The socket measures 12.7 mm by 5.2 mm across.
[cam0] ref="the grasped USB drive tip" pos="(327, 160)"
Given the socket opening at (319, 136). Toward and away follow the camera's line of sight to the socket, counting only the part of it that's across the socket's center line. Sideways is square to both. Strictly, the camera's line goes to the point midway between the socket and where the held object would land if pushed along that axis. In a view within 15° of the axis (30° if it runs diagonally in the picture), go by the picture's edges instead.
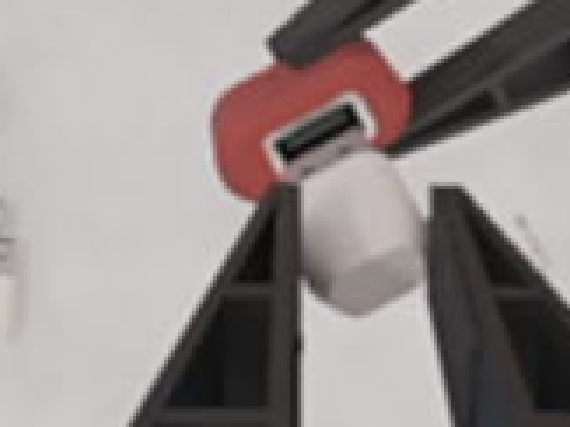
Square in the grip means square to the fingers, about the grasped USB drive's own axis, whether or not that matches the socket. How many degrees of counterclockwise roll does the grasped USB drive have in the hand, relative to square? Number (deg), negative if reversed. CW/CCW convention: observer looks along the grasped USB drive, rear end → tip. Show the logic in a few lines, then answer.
Across its tip, its midline runs from (288, 182) to (367, 139)
Square in the fingers, that would run from (282, 162) to (372, 159)
So it's rolled about 28° counterclockwise
Final answer: 28
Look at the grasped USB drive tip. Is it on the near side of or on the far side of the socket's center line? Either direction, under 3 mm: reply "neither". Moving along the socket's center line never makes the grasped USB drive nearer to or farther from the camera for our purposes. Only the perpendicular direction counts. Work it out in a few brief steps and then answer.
Tip at (327, 160), socket at (319, 136)
Gap along the axis ≈ 9.9 mm
Pushed straight in, it lands at (318, 137)
Its miss has a component of 0.2 px to the far side
Scale that way ≈ 6.76 px/mm
Offset = 0.2 / 6.76 = 0.0 mm
Final answer: neither
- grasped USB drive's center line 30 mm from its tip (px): (366, 253)
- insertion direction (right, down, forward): [-0.09, -0.20, 0.98]
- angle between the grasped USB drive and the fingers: 8°
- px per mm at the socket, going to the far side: 6.8
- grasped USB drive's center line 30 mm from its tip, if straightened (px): (367, 253)
